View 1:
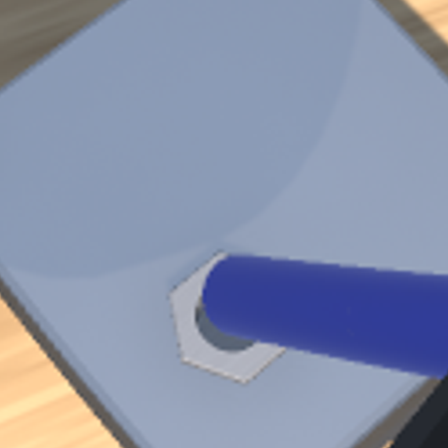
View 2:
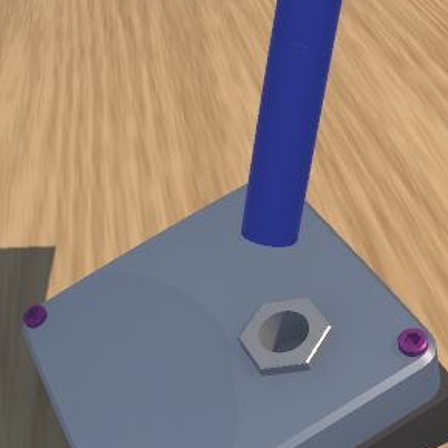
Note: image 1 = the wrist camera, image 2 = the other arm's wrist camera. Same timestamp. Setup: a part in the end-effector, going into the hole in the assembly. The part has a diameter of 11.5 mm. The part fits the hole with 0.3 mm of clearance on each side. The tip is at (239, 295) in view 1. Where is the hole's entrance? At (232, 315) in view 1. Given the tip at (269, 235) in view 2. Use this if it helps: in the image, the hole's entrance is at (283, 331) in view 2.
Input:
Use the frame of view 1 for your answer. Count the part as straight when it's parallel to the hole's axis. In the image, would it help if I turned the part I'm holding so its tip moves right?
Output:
Yes

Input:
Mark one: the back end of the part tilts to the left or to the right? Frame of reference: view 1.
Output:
right

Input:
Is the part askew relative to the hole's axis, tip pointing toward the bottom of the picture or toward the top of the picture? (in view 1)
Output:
Up

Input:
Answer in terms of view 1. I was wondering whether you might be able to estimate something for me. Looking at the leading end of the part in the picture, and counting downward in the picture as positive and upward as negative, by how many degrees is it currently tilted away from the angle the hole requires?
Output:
-13°

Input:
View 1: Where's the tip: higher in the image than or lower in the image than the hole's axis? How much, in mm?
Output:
Lower, 3.9 mm

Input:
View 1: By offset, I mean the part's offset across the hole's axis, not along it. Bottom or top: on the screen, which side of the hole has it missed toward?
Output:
bottom
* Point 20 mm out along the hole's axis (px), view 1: (230, 285)
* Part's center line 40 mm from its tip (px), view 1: (395, 319)
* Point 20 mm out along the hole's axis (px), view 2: (261, 274)
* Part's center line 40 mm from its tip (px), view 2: (302, 37)
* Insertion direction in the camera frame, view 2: [0.21, 0.51, 0.83]
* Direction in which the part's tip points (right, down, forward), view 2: [-0.17, 0.81, 0.56]
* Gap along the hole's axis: 30.5 mm
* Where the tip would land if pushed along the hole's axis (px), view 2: (301, 327)
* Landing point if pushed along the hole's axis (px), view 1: (240, 339)
